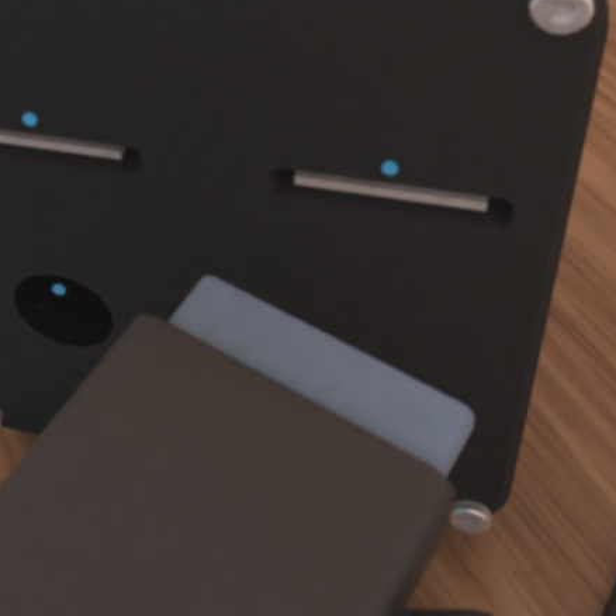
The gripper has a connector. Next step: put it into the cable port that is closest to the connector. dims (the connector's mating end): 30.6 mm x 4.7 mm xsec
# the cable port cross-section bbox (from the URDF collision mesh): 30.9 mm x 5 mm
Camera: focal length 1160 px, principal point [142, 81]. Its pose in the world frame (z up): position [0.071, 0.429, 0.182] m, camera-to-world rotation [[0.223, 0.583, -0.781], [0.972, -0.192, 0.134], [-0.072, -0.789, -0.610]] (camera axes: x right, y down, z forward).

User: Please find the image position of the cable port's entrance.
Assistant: [387, 197]
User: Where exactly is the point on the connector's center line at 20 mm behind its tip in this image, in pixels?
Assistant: [223, 508]
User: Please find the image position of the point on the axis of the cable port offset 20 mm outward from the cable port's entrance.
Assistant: [366, 314]
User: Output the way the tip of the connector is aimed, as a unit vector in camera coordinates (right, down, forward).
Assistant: [0.58, -0.61, 0.54]
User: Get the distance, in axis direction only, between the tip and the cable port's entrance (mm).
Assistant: 34.9
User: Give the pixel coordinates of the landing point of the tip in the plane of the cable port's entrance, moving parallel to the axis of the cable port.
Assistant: [376, 129]
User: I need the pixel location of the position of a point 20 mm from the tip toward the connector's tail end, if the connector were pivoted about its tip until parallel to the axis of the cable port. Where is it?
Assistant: [295, 524]
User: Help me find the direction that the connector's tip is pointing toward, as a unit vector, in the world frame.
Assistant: [-0.65, 0.75, 0.11]
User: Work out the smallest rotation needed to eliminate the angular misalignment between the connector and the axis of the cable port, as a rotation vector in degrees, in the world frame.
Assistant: [-3, -5, 20]
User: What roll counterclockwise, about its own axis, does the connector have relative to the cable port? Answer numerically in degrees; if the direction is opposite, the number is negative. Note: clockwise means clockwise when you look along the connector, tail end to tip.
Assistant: -1.4
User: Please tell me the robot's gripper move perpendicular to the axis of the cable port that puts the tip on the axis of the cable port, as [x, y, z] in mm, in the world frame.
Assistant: [1.0, 1.8, -11.2]
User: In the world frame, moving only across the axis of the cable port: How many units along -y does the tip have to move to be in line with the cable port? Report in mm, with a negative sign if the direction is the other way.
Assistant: -1.8
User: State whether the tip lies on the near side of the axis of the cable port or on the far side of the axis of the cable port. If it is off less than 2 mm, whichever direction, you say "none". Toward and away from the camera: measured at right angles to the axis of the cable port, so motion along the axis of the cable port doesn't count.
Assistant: Near side
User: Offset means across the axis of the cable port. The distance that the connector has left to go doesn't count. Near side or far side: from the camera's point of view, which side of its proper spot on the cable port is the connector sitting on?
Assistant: Near side
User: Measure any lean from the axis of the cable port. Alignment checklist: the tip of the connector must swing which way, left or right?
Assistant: left
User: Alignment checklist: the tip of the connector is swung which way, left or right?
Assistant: right
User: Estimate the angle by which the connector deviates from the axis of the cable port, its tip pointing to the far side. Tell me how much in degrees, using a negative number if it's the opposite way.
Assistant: -8.2
